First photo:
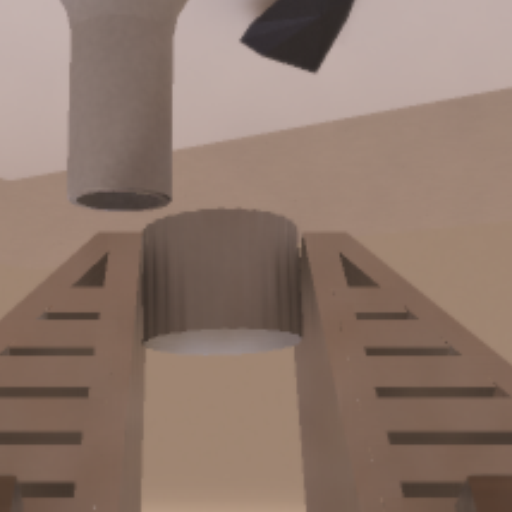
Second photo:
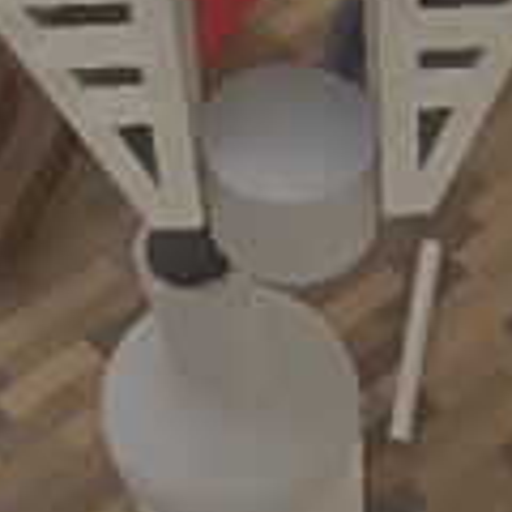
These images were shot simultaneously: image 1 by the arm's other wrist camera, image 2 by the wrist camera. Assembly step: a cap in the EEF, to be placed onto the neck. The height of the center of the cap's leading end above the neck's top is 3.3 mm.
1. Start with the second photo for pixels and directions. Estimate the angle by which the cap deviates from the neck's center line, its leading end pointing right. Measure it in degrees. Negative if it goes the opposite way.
-2
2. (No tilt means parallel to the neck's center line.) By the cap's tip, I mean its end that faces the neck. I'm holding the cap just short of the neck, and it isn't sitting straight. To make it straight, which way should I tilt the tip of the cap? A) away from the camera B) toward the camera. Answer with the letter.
A
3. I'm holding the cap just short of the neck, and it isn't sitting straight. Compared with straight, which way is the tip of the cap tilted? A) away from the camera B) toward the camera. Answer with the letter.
B
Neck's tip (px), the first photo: (119, 201)
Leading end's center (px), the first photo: (219, 232)
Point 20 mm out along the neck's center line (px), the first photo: (116, 397)
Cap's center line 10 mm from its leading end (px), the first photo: (222, 329)
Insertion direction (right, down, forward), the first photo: [0.01, -0.99, 0.13]
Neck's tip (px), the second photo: (189, 247)
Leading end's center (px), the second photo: (293, 217)
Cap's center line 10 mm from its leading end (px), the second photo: (289, 142)
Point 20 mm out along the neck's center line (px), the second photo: (154, 114)
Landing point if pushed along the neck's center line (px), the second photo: (295, 236)
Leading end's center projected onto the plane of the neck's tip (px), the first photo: (219, 201)
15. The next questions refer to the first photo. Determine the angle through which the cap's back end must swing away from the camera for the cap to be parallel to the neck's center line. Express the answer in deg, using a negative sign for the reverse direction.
+6
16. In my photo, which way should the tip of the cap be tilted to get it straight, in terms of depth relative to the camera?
Toward the camera
